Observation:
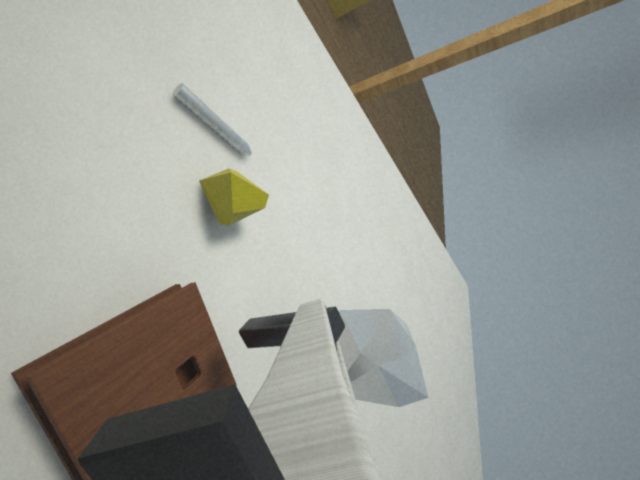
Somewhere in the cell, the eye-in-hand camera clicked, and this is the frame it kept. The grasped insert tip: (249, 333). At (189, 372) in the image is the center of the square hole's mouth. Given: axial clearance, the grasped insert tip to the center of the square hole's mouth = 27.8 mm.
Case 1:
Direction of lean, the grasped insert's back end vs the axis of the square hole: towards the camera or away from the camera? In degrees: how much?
Towards, 3.6°

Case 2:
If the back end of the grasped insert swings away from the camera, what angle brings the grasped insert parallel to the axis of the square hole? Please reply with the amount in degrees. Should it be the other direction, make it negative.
3.6

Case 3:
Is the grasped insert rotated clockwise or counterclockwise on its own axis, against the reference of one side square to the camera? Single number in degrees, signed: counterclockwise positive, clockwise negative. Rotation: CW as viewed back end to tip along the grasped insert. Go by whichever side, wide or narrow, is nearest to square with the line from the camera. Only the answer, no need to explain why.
34.1

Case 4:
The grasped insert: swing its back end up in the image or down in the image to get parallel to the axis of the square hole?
Down

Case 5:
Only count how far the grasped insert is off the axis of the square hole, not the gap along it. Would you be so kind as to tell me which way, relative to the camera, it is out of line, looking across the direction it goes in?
Away from the camera

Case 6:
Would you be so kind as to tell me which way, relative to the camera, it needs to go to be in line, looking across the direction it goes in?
Toward the camera

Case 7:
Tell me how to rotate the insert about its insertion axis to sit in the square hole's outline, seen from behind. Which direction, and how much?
Clockwise, 5.5 degrees

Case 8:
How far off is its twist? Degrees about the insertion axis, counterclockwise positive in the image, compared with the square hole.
+5.5

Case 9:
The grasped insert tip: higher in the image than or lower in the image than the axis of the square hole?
Higher

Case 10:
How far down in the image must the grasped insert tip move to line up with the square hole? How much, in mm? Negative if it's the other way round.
19.7

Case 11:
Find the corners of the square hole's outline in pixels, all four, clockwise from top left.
(175, 370), (194, 355), (202, 374), (184, 391)

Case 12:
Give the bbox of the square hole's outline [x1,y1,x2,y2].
[175, 355, 202, 391]

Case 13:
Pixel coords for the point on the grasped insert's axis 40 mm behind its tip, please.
(317, 325)

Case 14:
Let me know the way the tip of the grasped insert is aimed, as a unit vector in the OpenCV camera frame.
[-0.81, 0.23, 0.54]

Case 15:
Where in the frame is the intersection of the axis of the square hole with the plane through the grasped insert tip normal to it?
(230, 377)

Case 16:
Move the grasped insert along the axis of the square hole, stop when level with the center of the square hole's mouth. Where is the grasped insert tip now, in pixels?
(210, 332)

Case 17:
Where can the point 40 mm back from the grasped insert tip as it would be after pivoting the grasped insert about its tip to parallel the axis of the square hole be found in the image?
(320, 334)

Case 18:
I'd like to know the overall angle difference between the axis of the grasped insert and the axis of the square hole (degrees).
5.8°
